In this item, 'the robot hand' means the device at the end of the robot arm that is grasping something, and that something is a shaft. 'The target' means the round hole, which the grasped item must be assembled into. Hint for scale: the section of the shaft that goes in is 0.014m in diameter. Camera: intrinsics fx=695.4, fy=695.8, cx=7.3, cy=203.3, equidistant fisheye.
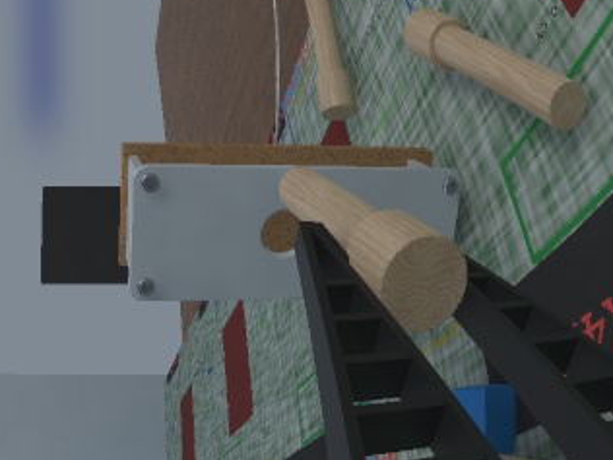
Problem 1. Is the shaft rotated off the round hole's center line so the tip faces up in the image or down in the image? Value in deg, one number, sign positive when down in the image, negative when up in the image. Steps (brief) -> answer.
Tip at (300, 189)
50 mm back along its center line: (355, 230)
If it were straight, that would be at (366, 239)
The difference has a component of 8.5 px up in the image
At about 4.1 px/mm, that's 8.5 / 4.1 = 2.1 mm
Its back end leans asin(2.1 / 50) = 2° that way, so its tip points down in the image
Answer: 2

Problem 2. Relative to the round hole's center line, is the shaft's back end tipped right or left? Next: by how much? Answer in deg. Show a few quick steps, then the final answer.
Tip at (300, 189)
50 mm back along its center line: (355, 230)
If it were straight, that would be at (366, 239)
The difference has a component of 11.1 px left
At about 3.7 px/mm, that's 11.1 / 3.7 = 3.0 mm
Its back end leans asin(3.0 / 50) = 3° that way, so its tip points right
Answer: left, 3°

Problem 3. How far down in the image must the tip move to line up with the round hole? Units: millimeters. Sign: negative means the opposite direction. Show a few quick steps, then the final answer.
Tip at (300, 189), round hole at (284, 233)
Gap along the axis ≈ 15.2 mm
Pushed straight in, it lands at (285, 177)
Its miss has a component of 55.8 px up in the image
Scale that way ≈ 2.98 px/mm
Offset = 55.8 / 2.98 = 18.7 mm
Answer: 18.7

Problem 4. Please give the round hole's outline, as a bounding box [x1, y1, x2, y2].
[263, 211, 305, 254]

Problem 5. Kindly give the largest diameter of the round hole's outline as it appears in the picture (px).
45 px

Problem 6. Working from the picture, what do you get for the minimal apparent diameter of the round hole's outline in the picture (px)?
40 px

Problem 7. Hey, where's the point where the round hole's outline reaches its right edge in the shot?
(305, 233)

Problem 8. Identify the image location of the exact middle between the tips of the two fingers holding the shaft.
(353, 234)

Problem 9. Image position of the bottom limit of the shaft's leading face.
(298, 211)

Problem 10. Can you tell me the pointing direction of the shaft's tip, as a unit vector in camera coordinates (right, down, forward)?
[0.14, -0.21, 0.97]
